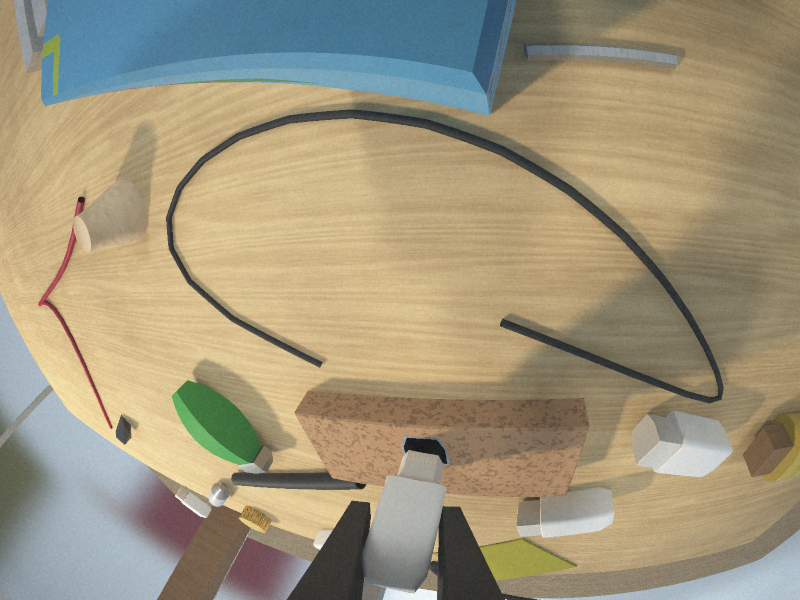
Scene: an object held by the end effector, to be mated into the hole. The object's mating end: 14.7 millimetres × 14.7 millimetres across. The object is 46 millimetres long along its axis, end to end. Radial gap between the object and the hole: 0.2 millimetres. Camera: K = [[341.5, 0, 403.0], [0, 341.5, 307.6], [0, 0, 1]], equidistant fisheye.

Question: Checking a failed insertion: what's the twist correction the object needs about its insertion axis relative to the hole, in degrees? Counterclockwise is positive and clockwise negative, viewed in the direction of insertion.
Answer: 11°

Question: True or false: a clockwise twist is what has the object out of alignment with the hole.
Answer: True

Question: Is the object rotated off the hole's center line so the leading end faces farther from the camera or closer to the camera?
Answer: closer

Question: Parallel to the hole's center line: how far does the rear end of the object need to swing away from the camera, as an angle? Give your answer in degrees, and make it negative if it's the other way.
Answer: -3

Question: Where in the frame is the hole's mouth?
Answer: (424, 451)

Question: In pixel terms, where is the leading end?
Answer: (422, 462)

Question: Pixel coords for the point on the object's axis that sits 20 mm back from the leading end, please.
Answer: (410, 512)

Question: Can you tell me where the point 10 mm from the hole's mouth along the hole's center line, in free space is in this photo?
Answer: (418, 474)

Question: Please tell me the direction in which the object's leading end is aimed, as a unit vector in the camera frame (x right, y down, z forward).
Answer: [0.24, -0.56, 0.80]

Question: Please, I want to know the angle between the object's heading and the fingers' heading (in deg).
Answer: 16

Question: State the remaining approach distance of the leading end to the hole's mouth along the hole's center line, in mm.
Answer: 3.7 mm

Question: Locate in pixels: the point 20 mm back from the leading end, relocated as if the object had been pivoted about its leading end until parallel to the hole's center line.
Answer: (410, 511)

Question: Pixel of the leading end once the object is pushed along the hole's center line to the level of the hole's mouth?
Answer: (424, 454)
